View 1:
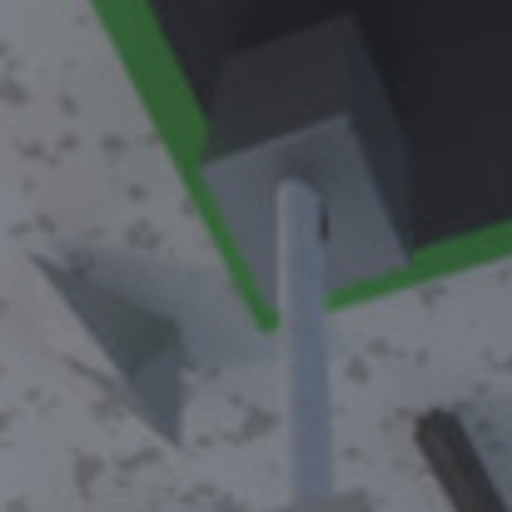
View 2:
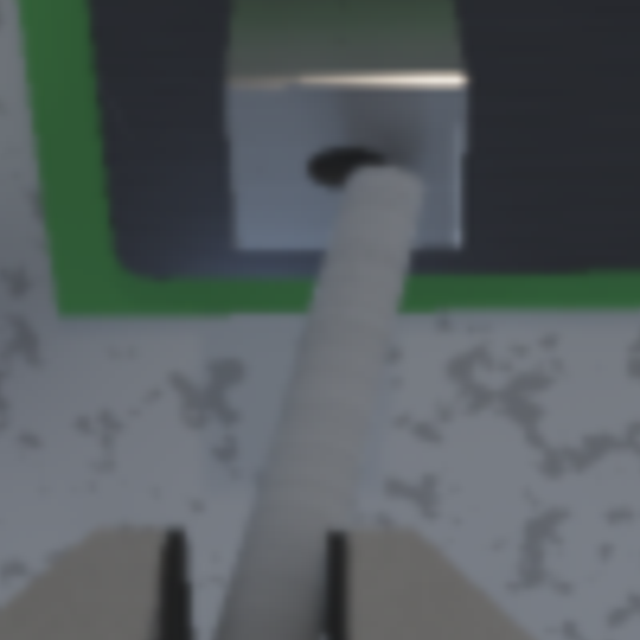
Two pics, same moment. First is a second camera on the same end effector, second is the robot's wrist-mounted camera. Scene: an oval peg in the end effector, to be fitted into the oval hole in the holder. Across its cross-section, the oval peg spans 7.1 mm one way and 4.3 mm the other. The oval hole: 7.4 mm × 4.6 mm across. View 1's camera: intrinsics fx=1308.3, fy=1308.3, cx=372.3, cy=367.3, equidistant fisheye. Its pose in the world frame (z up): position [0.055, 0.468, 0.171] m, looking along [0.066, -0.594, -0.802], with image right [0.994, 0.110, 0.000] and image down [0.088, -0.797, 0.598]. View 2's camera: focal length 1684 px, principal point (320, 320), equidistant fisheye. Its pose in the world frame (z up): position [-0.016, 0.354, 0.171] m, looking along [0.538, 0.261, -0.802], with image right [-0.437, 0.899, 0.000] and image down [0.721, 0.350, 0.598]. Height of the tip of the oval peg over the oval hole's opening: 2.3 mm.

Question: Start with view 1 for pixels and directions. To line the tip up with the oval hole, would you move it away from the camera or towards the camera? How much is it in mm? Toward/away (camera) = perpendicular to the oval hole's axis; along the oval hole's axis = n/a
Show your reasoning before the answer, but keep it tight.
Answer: View 1: tip at (298, 202), oval hole at (307, 218)
View 2: tip at (385, 186), oval hole at (346, 168)
Let g be the gap along the axis, d the offset away from view 1's camera, and s the offset to the right in view 1
s ≈ -1.1 mm
In view 1 it looks -1.7 mm out along the axis: 0.5 g + 0.86 d + 0.01 s = -1.7
In view 2 it looks 1.7 mm out along the axis: 0.52 g - 0.39 d + 0.76 s = 1.7
Solving: g = 2.4 mm, d = -3.3 mm
So: Away, 3.3 mm

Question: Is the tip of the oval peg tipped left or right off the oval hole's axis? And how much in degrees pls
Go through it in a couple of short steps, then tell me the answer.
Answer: Tip at (298, 202)
30 mm back along its center line: (305, 396)
If it were straight, that would be at (283, 360)
The difference has a component of 25.4 px right
At about 10.5 px/mm, that's 25.4 / 10.5 = 2.4 mm
Its rear end leans asin(2.4 / 30) = 5° that way, so its tip points left
So: Left, 5°

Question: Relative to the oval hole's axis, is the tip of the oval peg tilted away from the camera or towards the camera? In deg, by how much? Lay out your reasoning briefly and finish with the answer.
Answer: Tip at (298, 202)
30 mm back along its center line: (305, 396)
If it were straight, that would be at (283, 360)
The difference has a component of 37.1 px away from the camera
At about 8.35 px/mm, that's 37.1 / 8.35 = 4.4 mm
Its rear end leans asin(4.4 / 30) = 8° that way, so its tip points towards the camera
So: Towards, 8°

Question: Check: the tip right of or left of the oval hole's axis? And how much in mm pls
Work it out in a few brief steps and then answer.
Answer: Tip at (298, 202), oval hole at (307, 218)
Gap along the axis ≈ 2.3 mm
Pushed straight in, it lands at (299, 192)
Its miss has a component of 9.8 px left
Scale that way ≈ 8.67 px/mm
Offset = 9.8 / 8.67 = 1.1 mm
So: Left, 1.1 mm

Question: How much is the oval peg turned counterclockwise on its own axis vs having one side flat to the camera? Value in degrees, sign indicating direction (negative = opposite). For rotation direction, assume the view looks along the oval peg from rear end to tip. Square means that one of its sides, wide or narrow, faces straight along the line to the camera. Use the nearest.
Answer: 20

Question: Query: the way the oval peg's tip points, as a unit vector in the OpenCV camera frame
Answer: [-0.06, -0.71, 0.70]

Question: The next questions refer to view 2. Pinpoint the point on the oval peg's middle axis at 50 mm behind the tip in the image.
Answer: (283, 582)

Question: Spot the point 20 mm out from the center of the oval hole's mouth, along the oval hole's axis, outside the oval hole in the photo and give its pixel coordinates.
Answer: (349, 296)

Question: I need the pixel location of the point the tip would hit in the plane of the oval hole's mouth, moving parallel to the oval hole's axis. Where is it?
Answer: (384, 172)
